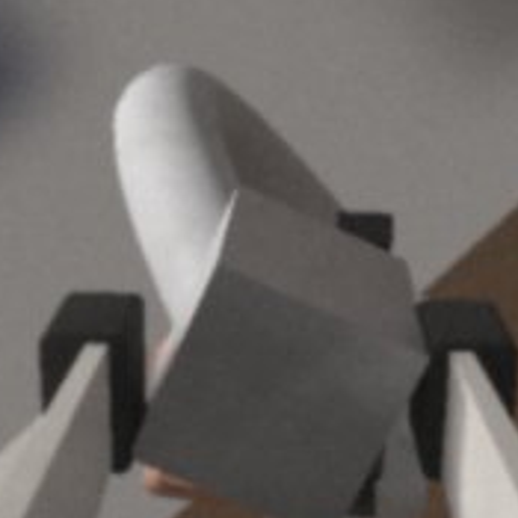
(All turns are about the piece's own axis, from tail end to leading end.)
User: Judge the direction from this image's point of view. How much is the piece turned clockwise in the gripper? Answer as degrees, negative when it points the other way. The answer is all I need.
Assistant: 23

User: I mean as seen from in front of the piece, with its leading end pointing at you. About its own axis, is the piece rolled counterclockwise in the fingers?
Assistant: Yes

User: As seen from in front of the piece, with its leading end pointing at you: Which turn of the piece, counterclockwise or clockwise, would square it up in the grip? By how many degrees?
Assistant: 23° clockwise
